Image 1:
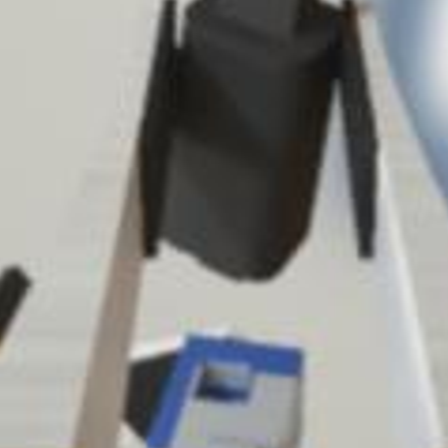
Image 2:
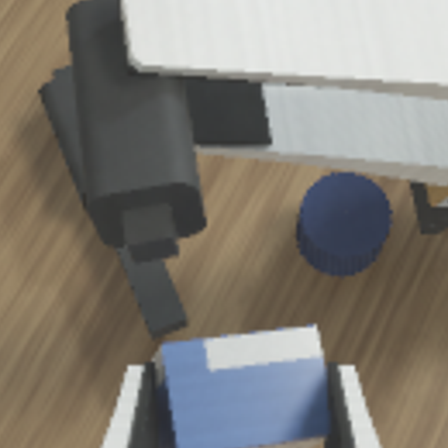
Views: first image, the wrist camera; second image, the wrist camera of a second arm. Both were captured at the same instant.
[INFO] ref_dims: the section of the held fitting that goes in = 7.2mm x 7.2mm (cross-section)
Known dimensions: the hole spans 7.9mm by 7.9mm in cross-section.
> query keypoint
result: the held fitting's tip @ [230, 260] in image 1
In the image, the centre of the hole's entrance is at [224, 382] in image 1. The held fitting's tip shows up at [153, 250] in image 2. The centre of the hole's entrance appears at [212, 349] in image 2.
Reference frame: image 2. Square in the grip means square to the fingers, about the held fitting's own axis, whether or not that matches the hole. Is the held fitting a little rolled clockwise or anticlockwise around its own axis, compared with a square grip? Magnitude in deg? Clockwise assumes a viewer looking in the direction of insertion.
Clockwise, 27°
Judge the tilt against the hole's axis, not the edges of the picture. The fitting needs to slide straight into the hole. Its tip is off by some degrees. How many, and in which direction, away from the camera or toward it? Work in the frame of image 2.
8 degrees, toward the camera.
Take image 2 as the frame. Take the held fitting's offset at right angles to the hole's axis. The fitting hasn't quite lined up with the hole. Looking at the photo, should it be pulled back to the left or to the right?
It should be pulled back to the right.
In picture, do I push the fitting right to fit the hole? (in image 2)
Yes
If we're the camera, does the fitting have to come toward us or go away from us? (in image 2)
away from us
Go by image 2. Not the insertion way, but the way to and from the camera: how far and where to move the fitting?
2.0 mm farther from the camera
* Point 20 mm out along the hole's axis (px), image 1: [224, 267]
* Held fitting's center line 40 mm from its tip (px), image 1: [266, 21]
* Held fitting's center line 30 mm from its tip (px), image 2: [131, 85]
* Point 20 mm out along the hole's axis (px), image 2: [191, 223]
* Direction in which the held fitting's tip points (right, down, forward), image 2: [0.15, 0.91, -0.39]
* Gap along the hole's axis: 16.0 mm
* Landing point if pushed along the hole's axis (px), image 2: [169, 353]
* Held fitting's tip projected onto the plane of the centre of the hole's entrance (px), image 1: [230, 349]
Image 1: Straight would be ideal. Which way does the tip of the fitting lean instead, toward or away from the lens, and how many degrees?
Away from the lens, 4°
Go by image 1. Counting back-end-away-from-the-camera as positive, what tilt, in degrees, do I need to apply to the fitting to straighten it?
4 degrees
